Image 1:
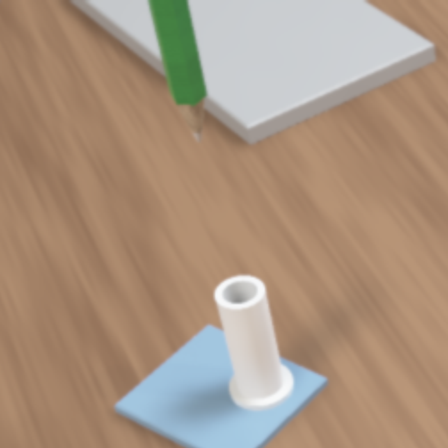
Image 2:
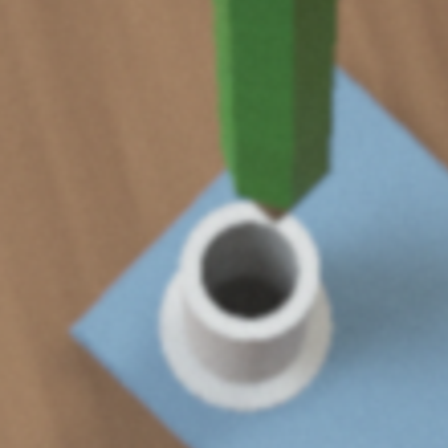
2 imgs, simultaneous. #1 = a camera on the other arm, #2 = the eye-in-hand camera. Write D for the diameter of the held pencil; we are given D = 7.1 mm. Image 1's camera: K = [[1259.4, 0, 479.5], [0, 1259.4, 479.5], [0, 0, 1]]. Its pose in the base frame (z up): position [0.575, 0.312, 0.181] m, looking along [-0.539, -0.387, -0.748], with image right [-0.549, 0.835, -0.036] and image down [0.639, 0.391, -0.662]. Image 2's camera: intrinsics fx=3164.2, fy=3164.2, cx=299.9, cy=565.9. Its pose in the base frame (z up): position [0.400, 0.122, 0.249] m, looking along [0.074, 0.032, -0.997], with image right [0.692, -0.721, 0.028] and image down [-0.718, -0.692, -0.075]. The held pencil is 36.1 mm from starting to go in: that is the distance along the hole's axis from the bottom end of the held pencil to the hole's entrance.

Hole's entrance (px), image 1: (239, 292)
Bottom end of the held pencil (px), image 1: (199, 141)
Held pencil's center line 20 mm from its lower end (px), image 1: (180, 56)
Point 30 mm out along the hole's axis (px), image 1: (212, 174)
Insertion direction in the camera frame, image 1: [0.04, 0.66, 0.75]
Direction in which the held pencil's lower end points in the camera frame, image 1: [-0.01, 0.55, 0.84]
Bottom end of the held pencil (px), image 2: (275, 220)
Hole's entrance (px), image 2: (249, 270)
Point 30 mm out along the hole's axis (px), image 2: (255, 196)
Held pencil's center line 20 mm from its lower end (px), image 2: (275, 108)
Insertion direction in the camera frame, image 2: [-0.03, 0.08, 1.00]
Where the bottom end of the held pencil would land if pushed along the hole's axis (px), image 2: (266, 306)
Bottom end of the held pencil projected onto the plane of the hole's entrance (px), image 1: (233, 284)
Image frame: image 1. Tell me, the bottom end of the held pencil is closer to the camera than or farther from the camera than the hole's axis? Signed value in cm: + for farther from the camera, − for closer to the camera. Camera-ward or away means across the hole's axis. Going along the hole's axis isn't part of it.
0.29
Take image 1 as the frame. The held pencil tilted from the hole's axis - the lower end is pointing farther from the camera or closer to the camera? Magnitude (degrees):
9 degrees farther
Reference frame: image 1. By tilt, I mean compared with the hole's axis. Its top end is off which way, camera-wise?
Toward the camera.
